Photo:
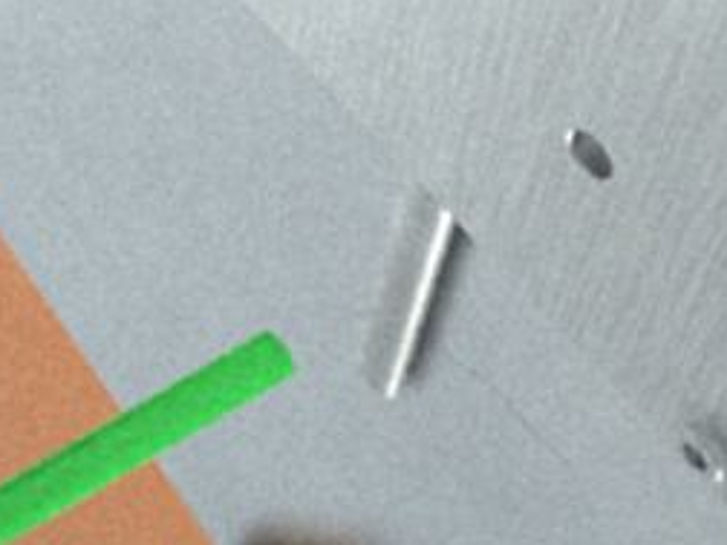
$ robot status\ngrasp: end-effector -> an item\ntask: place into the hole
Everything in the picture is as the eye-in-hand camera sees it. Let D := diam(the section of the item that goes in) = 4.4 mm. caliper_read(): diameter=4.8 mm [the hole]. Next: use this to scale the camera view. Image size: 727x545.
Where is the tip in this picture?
x=279, y=352

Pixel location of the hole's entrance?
x=589, y=155

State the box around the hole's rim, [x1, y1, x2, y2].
[569, 130, 610, 180]

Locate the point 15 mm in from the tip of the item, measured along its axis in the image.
x=127, y=441

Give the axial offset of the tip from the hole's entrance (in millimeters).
33.6

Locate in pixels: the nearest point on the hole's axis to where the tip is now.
x=265, y=344

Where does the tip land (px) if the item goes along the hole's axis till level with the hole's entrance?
x=607, y=161

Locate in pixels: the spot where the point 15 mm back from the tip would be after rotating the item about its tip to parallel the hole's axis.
x=127, y=441

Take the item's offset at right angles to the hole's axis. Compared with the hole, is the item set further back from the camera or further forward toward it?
Further forward

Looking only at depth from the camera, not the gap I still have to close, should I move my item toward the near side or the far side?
Toward the far side.
